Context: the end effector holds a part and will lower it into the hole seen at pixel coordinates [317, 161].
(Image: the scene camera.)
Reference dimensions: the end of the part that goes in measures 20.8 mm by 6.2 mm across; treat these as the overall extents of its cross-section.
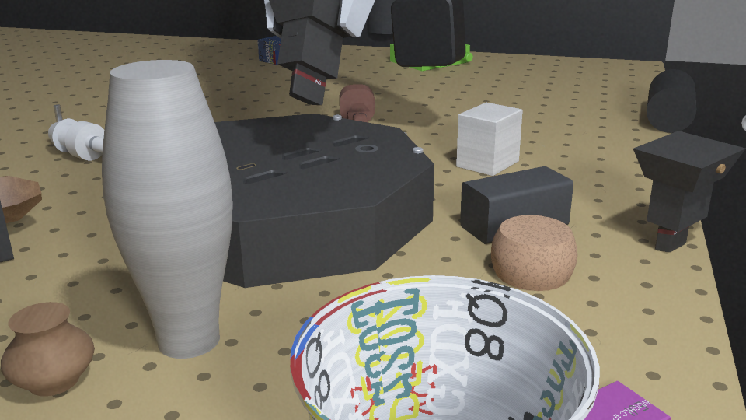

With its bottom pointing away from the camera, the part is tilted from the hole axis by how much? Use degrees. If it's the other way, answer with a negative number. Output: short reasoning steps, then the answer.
If it were straight, the part would be seen about 74° from end-on
It's seen about 106° from end-on
Its back end leans 106 - 74 = 32° away from the camera, so its bottom points toward the camera
=> -32

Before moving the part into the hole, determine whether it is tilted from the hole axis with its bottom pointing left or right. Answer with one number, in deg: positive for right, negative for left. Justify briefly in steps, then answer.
Bottom at [303, 99]
30 mm back along its center line: [312, 39]
If it were straight, that would be at [300, 36]
The difference has a component of 11.8 px right
At about 2.14 px/mm, that's 11.8 / 2.14 = 5.5 mm
Its back end leans asin(5.5 / 30) = 11° that way, so its bottom points left
=> -11

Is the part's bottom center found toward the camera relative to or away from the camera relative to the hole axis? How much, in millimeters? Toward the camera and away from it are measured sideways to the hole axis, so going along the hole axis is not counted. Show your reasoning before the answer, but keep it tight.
Bottom at [303, 99], hole at [317, 161]
Gap along the axis ≈ 32.9 mm
Pushed straight in, it lands at [307, 164]
Its miss has a component of 2.6 px toward the camera
Scale that way ≈ 0.72 px/mm
Offset = 2.6 / 0.72 = 3.6 mm
=> 3.6 mm toward

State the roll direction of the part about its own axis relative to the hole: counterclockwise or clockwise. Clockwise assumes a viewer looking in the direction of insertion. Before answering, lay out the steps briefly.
Across its bottom, its midline runs from [289, 93] to [317, 105]
Matched to the hole, that would run from [286, 94] to [320, 105]
So it's rolled about 12° counterclockwise
=> Counterclockwise
